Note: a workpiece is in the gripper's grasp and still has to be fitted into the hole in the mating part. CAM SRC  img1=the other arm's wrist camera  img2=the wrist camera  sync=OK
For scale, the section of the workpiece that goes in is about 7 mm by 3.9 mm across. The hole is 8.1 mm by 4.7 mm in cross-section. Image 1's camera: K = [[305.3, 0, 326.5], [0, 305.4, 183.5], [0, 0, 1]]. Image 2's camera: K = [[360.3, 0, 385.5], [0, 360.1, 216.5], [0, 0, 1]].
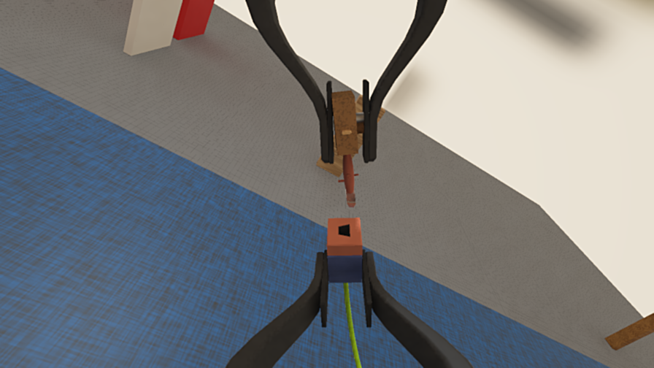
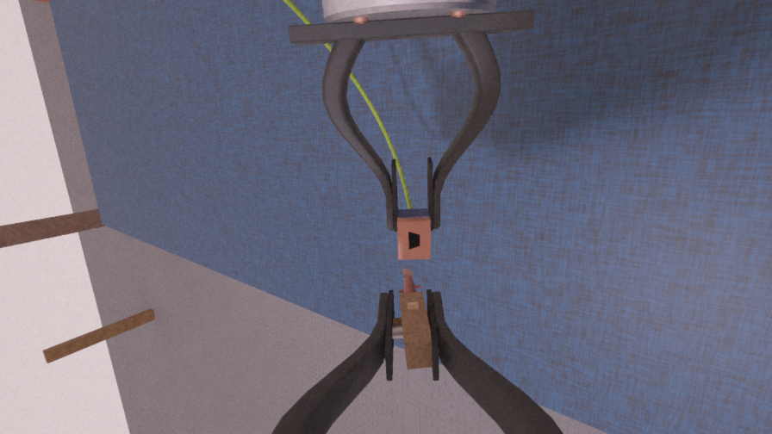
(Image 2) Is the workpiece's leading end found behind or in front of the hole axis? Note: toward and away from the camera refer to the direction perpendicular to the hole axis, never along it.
behind
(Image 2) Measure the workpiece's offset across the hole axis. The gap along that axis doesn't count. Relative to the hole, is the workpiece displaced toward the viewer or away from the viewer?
Away from the viewer
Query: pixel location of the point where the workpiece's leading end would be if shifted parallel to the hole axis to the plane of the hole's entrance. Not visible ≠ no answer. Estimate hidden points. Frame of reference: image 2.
(407, 269)
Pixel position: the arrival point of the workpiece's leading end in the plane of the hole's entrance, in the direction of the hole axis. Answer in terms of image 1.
(351, 211)
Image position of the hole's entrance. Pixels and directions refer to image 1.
(344, 230)
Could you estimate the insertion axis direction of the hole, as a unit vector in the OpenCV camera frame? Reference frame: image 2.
[0.05, -0.25, 0.97]
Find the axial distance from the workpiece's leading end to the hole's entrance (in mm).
3.2
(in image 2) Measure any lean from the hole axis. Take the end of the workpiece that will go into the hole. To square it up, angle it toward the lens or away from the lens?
Away from the lens
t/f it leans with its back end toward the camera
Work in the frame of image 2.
false
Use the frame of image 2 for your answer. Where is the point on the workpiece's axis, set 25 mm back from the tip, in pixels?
(411, 303)
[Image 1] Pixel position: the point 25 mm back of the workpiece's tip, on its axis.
(347, 155)
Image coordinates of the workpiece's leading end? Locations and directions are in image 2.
(407, 271)
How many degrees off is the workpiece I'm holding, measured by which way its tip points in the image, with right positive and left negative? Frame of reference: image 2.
-3°
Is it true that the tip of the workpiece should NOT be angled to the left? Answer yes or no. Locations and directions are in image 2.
yes
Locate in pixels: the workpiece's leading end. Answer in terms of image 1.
(351, 205)
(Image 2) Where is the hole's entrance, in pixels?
(414, 240)
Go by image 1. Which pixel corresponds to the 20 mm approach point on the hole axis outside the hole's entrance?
(343, 192)
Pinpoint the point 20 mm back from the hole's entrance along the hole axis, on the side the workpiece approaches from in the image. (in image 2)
(415, 256)
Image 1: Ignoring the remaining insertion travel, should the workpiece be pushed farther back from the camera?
No.
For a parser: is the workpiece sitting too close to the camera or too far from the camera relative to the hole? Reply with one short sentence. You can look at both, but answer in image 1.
It is too far from the camera.
